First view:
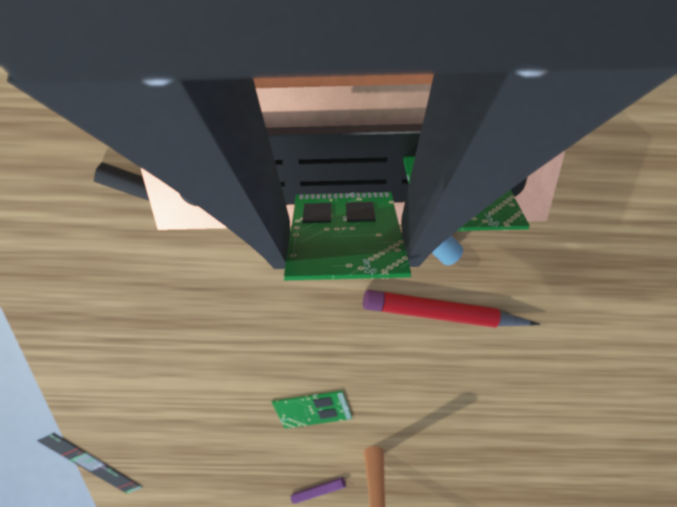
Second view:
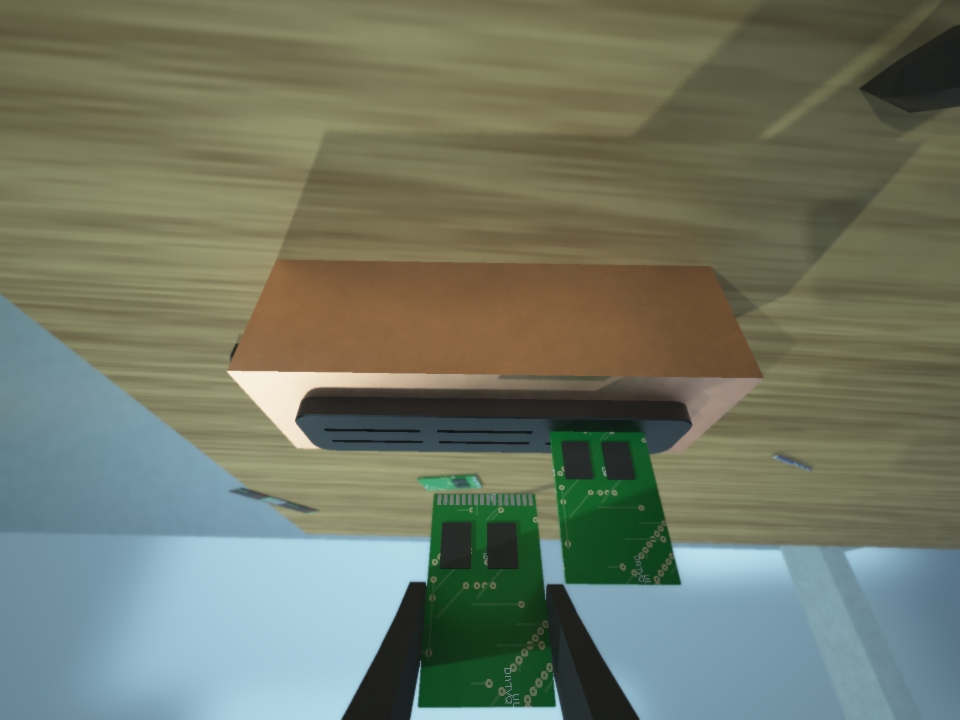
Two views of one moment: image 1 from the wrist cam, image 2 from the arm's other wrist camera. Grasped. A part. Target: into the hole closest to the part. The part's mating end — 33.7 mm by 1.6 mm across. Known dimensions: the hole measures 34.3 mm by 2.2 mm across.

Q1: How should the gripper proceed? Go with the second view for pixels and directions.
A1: Swing the part's tail end 7 degrees away from the camera, pivoting on its leading end. Shift the part 2.6 mm toward the camera. Then guide it straight in.
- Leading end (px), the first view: (343, 195)
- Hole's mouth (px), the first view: (342, 160)
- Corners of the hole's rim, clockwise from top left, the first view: (298, 159), (387, 157), (387, 162), (298, 164)
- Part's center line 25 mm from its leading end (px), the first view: (345, 227)
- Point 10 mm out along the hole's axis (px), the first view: (343, 173)
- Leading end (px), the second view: (484, 494)
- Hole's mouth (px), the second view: (484, 431)
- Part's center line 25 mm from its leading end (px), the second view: (485, 577)
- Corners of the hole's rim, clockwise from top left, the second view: (436, 430), (532, 431), (532, 433), (437, 432)
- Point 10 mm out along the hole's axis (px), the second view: (484, 458)
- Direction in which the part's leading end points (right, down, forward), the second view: [0.00, -0.74, 0.67]
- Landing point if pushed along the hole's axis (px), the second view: (484, 434)
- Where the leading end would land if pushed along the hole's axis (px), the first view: (342, 166)
